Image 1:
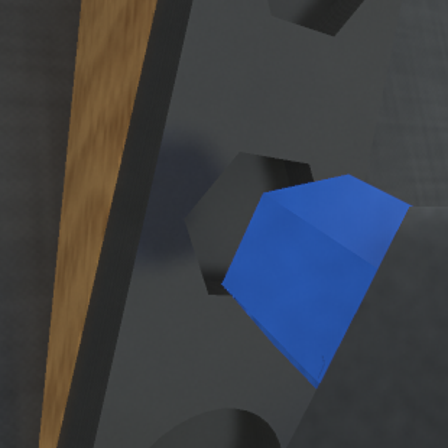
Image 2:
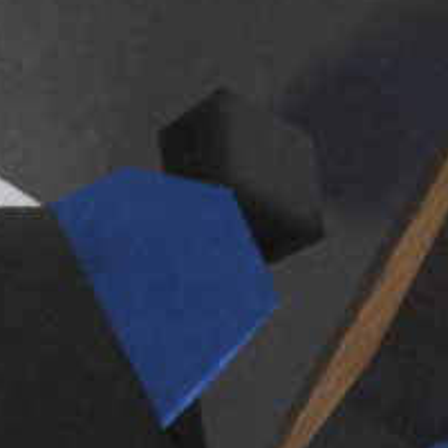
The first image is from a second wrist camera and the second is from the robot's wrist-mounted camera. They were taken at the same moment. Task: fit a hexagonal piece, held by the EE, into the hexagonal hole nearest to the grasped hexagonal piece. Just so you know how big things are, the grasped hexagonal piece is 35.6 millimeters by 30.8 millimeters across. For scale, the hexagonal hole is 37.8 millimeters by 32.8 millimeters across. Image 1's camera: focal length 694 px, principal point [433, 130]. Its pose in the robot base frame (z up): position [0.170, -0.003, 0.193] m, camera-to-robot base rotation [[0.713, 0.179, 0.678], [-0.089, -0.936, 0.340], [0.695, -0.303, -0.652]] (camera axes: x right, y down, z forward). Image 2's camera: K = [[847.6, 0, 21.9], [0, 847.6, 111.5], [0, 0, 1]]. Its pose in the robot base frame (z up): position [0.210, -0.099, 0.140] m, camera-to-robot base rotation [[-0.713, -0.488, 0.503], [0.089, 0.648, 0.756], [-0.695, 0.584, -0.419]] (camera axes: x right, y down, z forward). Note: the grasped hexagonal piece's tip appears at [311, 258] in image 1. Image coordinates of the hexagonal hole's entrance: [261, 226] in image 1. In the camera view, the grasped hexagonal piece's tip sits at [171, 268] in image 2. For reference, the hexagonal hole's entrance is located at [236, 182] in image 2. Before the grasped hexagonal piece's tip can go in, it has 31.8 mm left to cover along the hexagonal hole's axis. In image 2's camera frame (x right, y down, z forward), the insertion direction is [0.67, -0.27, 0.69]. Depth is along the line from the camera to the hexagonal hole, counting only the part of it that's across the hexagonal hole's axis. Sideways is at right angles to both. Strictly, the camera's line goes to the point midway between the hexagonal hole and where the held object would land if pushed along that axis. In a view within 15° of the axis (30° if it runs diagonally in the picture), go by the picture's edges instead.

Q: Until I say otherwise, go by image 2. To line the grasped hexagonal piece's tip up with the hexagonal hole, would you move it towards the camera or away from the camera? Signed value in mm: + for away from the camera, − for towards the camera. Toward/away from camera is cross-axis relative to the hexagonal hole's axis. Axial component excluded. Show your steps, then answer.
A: Image 2: tip at [171, 268], hexagonal hole at [236, 182]
Image 1: tip at [311, 258], hexagonal hole at [261, 226]
Let g be the gap along the axis, d the offset away from image 2's camera, and s the offset downward in image 2
s ≈ 5.8 mm
In image 2 it looks 16.1 mm out along the axis: 0.59 g + 0.81 d - 0.02 s = 16.1
In image 1 it looks 2.0 mm across the axis (down is positive): -0.98 d - 0.19 s = 2.0
Solving: g = 31.8 mm, d = -3.2 mm
Final answer: 3.2
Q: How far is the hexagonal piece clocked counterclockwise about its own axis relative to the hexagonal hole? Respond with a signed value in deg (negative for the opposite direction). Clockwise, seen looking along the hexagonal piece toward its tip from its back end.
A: 20
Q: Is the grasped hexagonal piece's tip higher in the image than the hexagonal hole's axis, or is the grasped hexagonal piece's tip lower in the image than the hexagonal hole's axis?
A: Lower
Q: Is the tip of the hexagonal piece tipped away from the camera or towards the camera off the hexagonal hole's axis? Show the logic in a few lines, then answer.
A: If it were straight, the hexagonal piece would be seen about 43° from end-on
It's seen about 35° from end-on
Its back end leans 43 - 35 = 8° towards the camera, so its tip points away from the camera
Final answer: Away
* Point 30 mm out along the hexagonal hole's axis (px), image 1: [333, 256]
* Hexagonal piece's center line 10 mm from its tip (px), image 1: [336, 277]
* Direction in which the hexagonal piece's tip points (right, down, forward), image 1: [-0.60, -0.20, 0.77]
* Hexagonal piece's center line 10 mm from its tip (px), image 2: [140, 291]
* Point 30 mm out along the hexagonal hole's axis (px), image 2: [145, 242]
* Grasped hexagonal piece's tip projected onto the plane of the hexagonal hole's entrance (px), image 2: [266, 200]
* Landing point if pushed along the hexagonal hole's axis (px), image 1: [235, 225]
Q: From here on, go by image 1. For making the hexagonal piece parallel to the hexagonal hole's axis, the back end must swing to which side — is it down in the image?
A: No
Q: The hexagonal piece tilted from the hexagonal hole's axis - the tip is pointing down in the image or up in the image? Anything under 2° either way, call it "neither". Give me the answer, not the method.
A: Up
